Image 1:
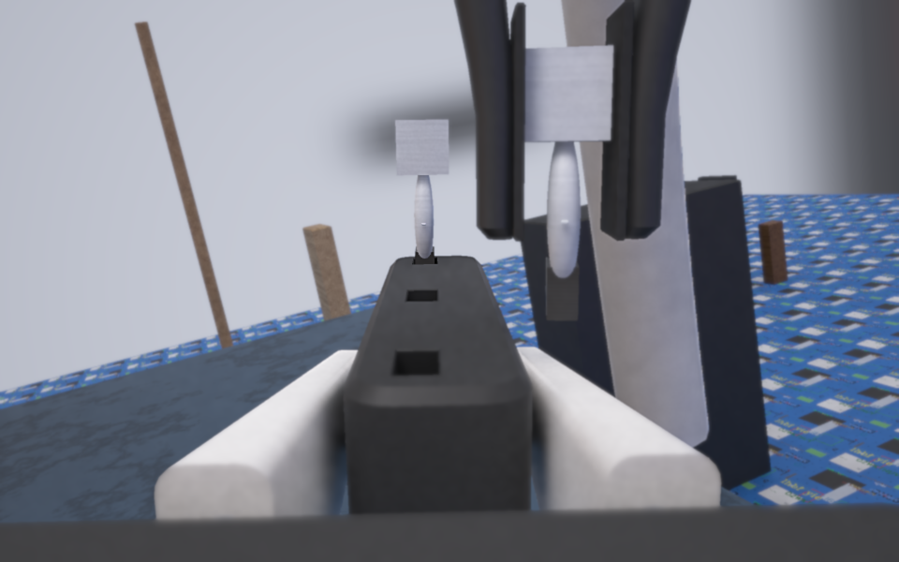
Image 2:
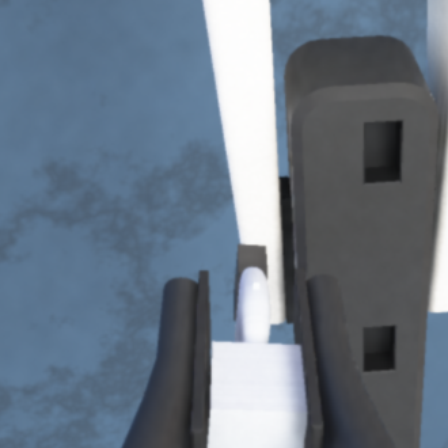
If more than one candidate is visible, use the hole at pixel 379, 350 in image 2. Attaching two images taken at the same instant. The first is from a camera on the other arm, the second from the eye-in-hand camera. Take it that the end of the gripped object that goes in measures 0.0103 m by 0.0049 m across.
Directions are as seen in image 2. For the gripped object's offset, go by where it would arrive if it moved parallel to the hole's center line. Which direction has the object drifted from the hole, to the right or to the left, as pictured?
It has drifted to the left.
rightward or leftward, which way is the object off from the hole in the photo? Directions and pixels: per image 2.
leftward
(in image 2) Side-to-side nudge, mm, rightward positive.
21.4 mm
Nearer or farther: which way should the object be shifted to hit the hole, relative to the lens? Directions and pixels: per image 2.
Farther
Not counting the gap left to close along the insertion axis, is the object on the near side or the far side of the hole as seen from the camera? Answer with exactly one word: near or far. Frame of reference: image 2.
near
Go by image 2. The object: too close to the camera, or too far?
Too close
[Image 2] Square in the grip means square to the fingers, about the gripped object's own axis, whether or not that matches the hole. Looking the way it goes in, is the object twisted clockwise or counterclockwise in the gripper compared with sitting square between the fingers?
It's twisted clockwise in the gripper.
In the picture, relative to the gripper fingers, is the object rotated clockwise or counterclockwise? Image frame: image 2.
It's rotated clockwise.
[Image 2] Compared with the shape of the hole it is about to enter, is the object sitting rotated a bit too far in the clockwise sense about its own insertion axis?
Yes
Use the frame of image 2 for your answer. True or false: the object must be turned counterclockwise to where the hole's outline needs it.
True
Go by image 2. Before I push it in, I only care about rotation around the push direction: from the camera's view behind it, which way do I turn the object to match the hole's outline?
Counterclockwise
